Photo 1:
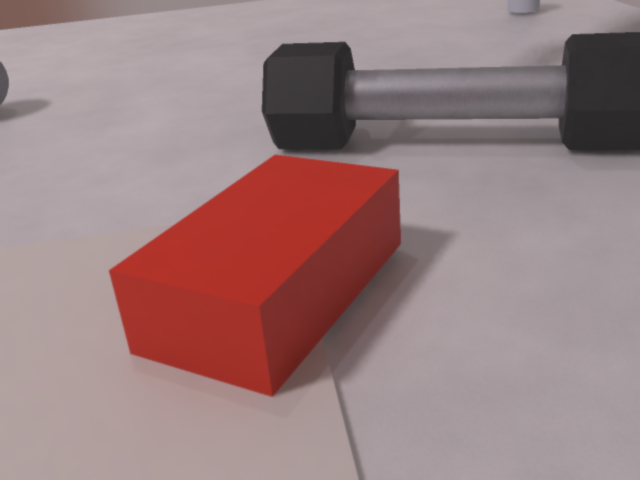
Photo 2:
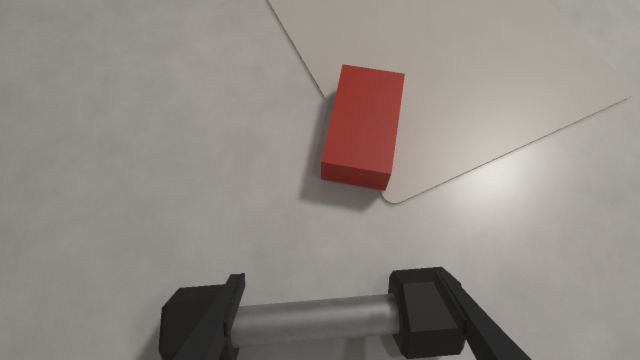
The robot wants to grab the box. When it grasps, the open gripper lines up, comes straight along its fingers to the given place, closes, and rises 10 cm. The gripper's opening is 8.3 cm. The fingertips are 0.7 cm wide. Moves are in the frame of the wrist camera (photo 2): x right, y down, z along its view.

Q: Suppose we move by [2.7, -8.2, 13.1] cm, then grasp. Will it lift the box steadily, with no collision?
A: Yes.

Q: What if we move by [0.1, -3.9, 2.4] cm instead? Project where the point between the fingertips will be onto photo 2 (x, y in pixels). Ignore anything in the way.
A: [339, 189]

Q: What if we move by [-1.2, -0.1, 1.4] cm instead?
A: [312, 268]

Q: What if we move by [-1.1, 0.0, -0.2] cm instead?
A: [314, 279]

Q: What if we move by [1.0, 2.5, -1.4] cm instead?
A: [366, 348]
